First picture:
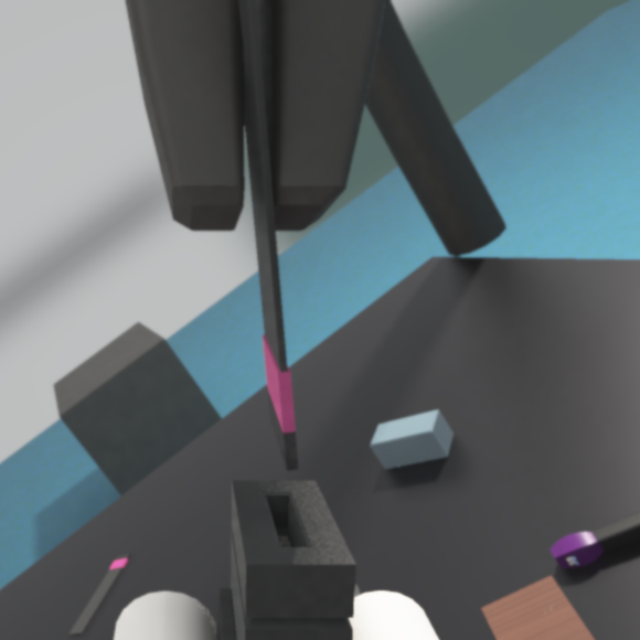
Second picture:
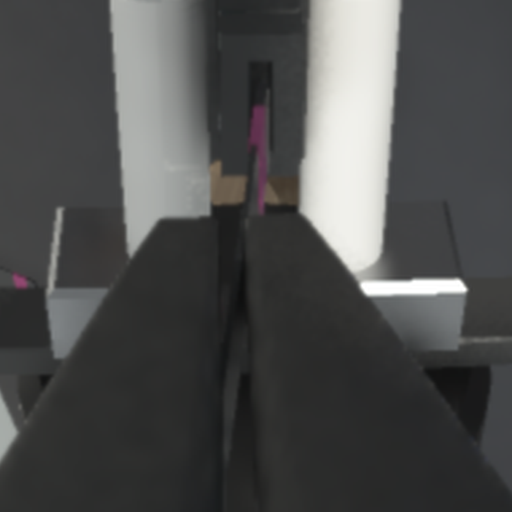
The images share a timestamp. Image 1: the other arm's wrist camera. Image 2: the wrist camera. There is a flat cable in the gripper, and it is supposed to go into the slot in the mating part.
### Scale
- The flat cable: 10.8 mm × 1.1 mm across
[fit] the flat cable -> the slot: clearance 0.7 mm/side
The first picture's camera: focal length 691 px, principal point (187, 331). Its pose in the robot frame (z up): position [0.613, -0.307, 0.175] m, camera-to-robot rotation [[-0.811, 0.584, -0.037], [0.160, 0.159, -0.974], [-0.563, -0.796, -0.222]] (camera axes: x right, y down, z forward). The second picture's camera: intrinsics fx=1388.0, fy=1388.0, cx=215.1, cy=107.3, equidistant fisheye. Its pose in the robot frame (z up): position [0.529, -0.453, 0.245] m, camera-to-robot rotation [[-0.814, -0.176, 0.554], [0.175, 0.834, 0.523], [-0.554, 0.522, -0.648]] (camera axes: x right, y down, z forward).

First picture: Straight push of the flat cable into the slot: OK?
Not yet. Tilt the flat cable's back end 6° to the right and 10° further from the camera, pivoting on its leading end. Shift the flat cable 2.6 mm nearer to the camera. Then push it straight in.
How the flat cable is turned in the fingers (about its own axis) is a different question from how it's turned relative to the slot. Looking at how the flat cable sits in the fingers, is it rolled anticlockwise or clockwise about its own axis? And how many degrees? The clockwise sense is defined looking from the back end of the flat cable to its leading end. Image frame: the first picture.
1° anticlockwise
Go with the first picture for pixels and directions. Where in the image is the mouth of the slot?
(285, 516)
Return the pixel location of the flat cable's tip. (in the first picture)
(283, 443)
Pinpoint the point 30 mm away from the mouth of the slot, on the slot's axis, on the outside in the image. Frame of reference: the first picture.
(292, 210)
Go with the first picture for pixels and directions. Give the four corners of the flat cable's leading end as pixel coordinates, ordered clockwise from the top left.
(270, 420), (280, 419), (298, 469), (286, 470)
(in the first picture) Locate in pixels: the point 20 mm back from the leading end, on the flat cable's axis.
(266, 251)
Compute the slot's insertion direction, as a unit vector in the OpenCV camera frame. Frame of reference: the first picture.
[0.00, 0.99, 0.16]
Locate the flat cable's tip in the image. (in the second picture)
(263, 119)
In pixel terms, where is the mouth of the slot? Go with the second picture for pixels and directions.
(261, 107)
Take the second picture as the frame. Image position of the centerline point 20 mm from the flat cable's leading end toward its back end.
(246, 252)
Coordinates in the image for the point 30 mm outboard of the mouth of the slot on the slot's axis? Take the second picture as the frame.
(272, 272)
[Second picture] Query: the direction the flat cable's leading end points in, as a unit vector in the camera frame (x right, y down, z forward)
[0.11, -0.65, 0.75]
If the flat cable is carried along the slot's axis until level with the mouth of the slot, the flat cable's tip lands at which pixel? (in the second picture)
(261, 88)
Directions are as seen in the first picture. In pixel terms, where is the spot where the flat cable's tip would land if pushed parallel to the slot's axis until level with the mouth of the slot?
(282, 505)
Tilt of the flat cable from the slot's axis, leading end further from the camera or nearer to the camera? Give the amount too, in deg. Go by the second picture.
9° nearer
